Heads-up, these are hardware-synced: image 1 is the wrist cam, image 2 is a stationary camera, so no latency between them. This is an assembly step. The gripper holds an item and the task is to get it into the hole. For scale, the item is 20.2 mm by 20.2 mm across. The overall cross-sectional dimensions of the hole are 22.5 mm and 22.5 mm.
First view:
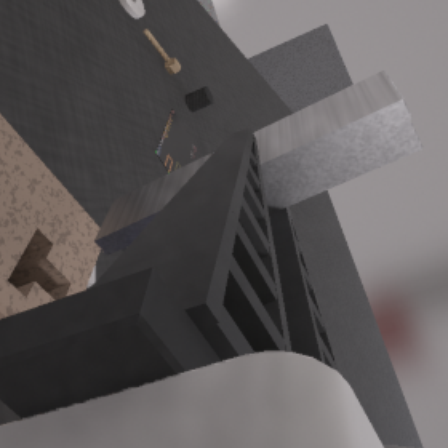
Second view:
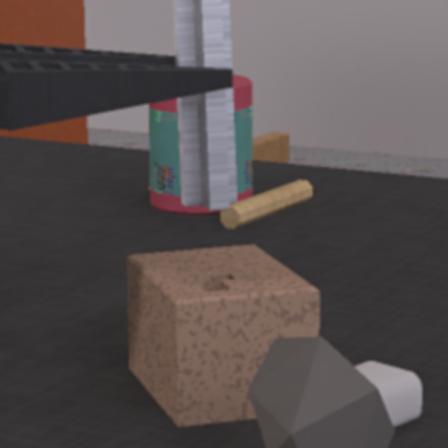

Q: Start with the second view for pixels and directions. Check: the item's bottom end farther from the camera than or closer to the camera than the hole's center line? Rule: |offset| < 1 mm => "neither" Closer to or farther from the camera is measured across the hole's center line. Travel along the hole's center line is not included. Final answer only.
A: neither
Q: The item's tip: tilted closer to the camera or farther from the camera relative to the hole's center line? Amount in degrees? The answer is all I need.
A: Closer, 3.9°
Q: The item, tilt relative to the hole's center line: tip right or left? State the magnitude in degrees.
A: Right, 1.7°
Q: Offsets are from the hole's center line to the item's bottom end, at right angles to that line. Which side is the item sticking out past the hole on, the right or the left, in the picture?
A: right
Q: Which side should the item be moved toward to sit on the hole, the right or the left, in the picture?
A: left
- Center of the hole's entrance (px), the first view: (45, 274)
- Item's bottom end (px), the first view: (123, 241)
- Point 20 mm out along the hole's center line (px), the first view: (96, 255)
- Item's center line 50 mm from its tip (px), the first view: (258, 180)
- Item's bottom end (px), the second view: (213, 206)
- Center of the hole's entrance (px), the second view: (210, 283)
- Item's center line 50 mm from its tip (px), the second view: (208, 74)
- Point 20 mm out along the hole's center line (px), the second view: (209, 232)
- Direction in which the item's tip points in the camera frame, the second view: [0.06, 0.99, 0.14]
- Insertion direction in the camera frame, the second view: [0.03, 0.98, 0.21]
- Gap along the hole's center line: 30 mm
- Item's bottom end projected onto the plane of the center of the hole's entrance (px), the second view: (214, 282)
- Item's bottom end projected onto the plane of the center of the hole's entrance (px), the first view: (47, 269)
